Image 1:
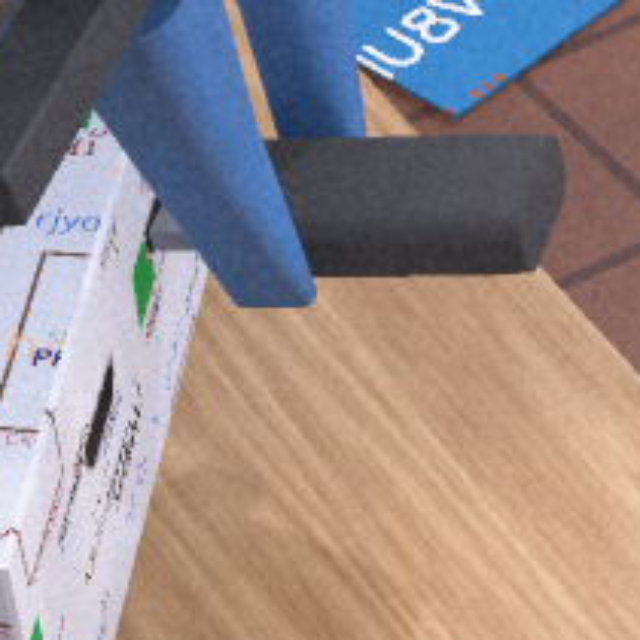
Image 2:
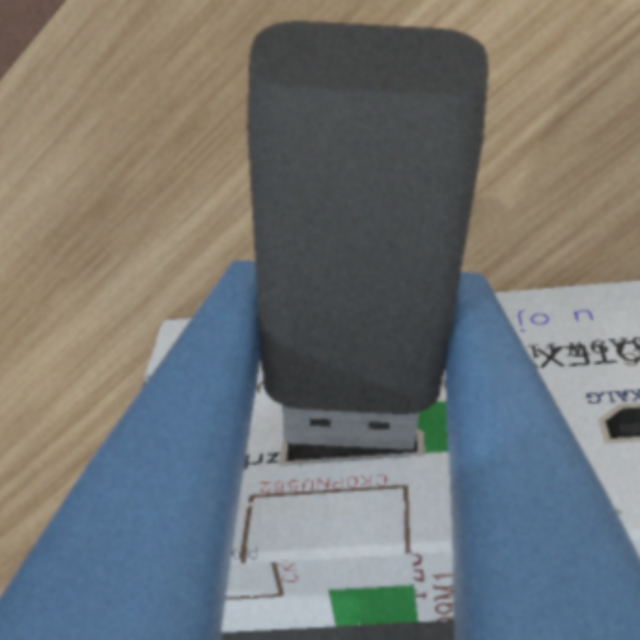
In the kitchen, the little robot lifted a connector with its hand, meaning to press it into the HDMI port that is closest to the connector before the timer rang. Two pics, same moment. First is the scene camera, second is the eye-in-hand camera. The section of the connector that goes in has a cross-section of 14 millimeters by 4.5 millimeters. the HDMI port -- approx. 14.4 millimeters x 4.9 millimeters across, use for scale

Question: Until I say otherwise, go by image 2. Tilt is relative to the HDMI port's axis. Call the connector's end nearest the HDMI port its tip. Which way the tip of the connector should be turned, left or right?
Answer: It should be turned to the right.
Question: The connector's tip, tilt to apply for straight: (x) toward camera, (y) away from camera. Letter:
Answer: x
